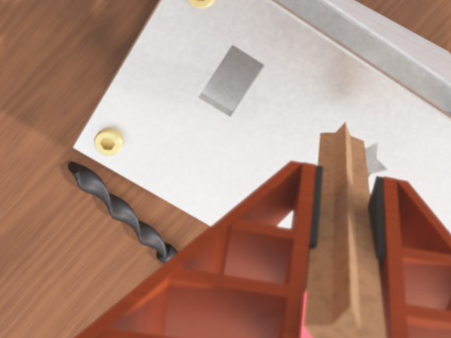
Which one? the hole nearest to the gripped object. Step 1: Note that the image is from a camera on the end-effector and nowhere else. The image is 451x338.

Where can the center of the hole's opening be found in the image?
[361, 162]
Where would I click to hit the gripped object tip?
[340, 143]
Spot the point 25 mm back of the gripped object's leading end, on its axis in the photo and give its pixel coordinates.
[341, 196]
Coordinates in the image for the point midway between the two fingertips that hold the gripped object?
[343, 194]
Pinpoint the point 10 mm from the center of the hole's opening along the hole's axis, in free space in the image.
[363, 185]
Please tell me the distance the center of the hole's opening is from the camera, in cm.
14.4 cm
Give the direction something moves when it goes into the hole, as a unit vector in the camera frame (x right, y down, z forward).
[-0.01, -0.37, 0.93]
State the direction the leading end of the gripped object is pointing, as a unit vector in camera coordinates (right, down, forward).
[0.00, -0.28, 0.96]
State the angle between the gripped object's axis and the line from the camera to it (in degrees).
18
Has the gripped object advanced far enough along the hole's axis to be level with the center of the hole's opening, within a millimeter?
No
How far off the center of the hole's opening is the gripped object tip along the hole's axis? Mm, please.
11.7 mm
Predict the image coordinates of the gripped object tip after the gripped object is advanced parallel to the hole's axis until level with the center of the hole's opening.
[340, 119]
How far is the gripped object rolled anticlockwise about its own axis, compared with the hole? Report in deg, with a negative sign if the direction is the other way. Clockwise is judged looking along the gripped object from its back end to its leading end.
23
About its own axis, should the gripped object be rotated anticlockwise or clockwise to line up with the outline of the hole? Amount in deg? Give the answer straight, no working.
23° clockwise
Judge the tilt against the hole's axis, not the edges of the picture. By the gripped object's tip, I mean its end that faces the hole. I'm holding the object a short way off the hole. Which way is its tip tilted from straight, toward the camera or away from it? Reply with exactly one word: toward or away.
away
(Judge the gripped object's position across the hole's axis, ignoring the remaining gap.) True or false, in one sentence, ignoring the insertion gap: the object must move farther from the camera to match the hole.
True, it must move farther from the camera.
